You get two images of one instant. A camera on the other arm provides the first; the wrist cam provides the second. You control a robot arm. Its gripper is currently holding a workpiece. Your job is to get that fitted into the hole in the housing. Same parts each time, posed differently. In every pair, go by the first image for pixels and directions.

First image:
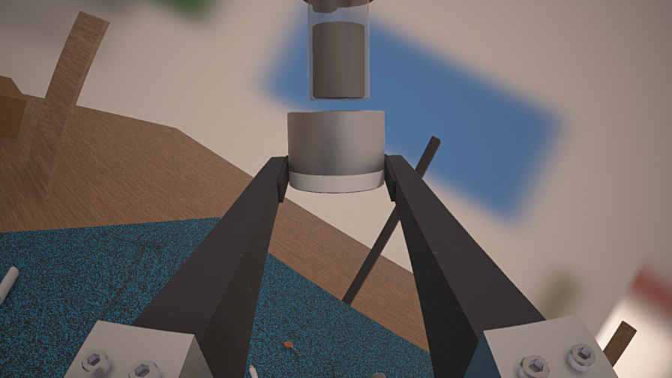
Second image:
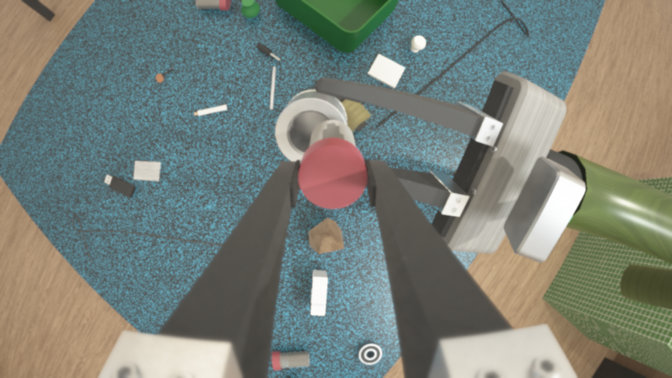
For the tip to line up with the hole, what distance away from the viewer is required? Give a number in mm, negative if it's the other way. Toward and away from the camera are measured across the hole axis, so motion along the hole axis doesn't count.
11.5
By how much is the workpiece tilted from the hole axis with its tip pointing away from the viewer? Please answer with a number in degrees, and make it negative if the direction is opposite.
1.8
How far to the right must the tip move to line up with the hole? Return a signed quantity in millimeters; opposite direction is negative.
-1.2
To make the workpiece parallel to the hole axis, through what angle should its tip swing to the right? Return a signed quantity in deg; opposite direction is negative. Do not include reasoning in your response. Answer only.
0.5

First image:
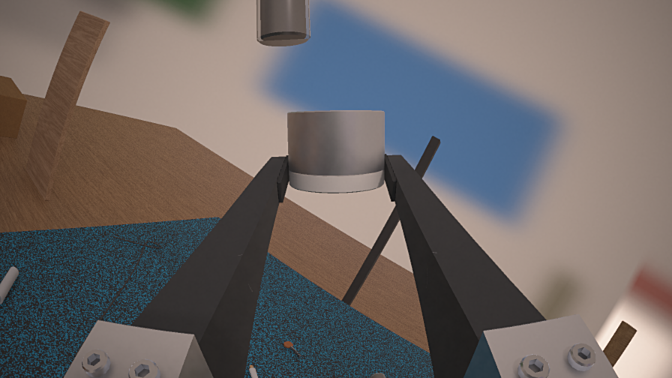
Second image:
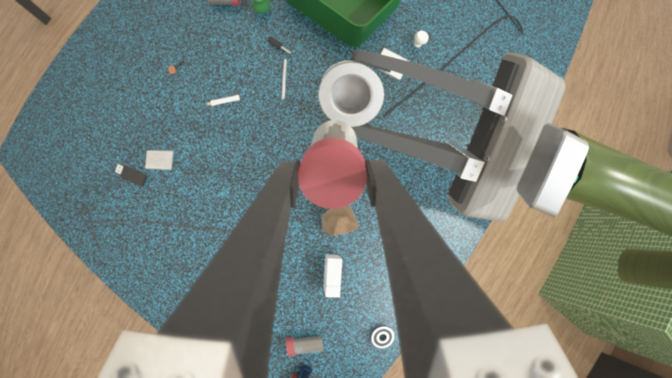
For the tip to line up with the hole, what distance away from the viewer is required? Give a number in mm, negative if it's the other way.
-5.6
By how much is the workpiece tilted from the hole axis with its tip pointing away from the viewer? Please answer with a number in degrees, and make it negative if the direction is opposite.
-1.4
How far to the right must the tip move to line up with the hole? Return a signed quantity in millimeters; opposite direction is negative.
20.6
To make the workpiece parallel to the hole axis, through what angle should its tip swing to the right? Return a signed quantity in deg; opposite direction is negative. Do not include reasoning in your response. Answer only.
-1.6

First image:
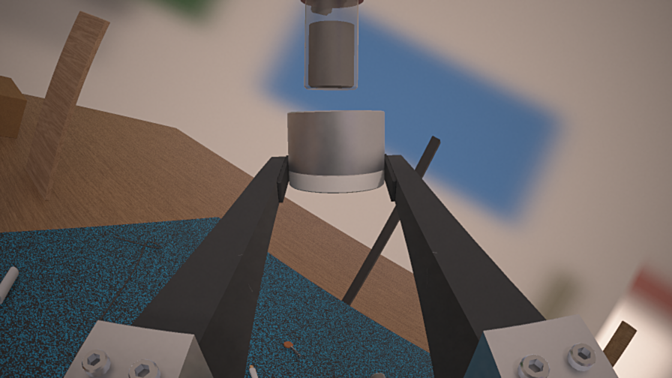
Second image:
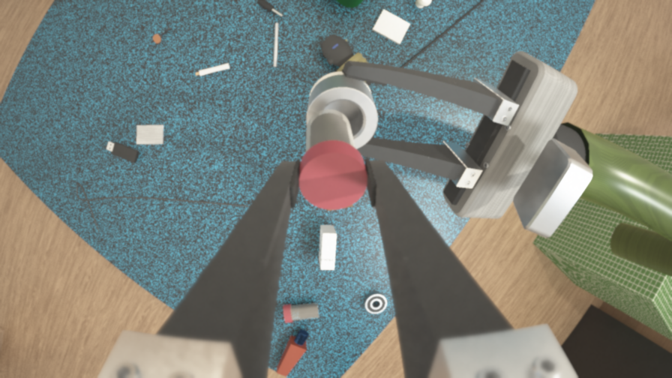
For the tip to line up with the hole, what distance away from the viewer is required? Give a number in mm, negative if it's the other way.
-7.0
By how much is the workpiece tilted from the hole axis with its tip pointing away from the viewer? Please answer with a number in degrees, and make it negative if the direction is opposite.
2.1
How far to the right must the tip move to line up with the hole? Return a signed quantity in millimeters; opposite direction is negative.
1.8
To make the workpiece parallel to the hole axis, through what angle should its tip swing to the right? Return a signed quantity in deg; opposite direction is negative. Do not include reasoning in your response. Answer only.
1.3

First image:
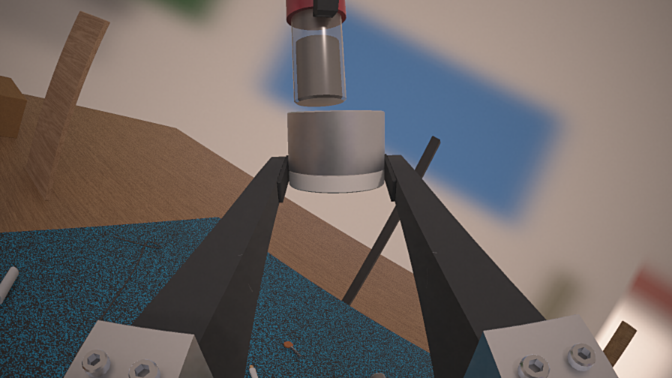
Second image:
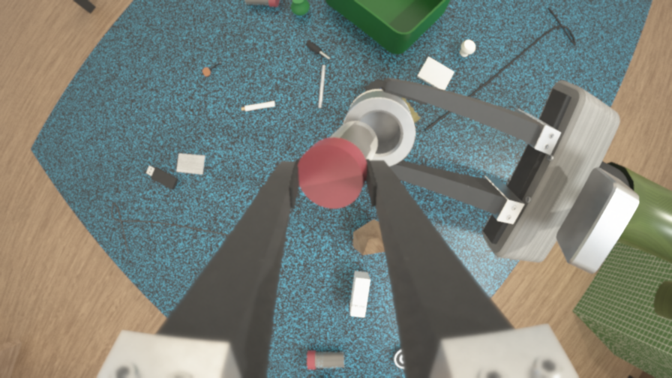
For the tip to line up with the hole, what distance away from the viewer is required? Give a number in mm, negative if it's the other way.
-9.7
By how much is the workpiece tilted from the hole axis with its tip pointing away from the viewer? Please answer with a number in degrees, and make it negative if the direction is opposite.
-8.3
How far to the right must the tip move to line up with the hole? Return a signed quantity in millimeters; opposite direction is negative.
6.3
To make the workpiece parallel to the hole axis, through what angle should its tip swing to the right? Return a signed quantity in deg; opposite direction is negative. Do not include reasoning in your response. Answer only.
-2.2

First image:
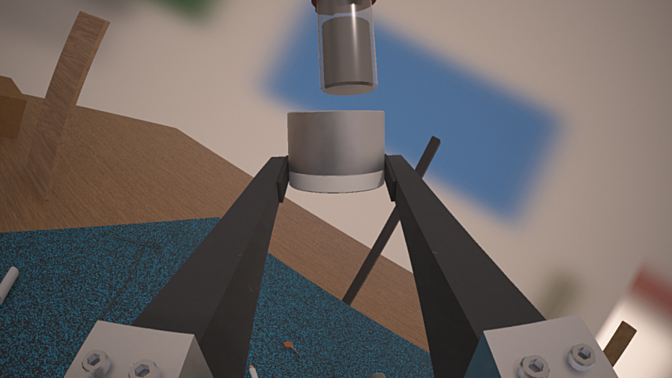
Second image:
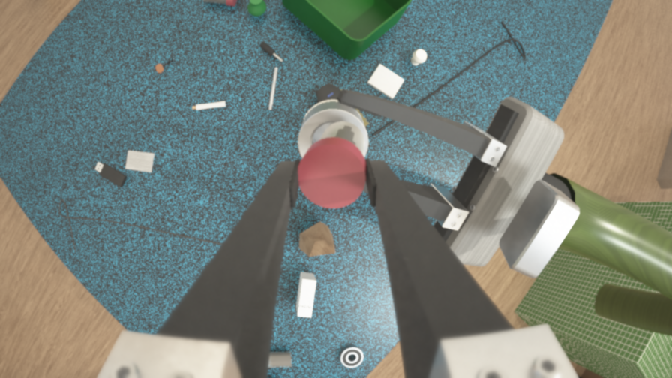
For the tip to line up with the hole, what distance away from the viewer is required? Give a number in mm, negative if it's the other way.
3.3
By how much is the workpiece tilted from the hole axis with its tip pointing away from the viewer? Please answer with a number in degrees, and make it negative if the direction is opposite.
-7.3
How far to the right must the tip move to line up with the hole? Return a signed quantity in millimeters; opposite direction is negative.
-5.3
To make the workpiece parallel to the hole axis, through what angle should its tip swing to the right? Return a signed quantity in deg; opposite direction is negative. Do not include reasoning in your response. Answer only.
-2.1

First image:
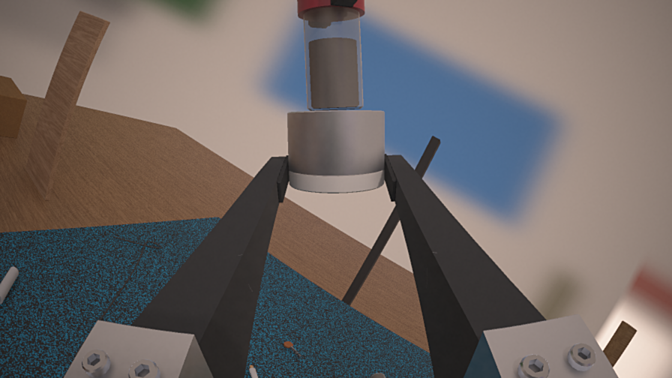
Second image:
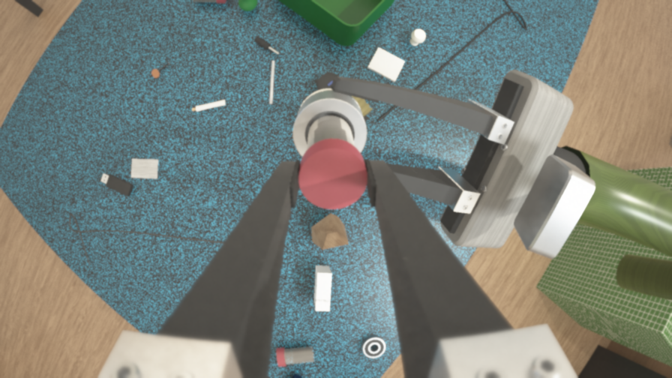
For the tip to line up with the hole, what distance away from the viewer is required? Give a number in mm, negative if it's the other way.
0.1
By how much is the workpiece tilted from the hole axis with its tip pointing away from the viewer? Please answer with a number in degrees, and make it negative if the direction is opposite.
2.1
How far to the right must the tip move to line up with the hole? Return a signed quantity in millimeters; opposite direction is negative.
0.1
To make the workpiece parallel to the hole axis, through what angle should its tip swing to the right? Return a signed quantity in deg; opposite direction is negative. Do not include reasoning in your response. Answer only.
-1.6
